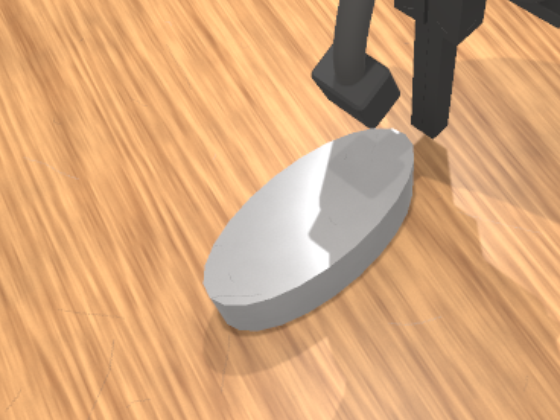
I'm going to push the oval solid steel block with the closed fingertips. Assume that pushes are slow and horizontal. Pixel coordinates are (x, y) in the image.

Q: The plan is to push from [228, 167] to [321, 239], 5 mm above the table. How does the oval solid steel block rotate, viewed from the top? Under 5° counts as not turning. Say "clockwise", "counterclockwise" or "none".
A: none
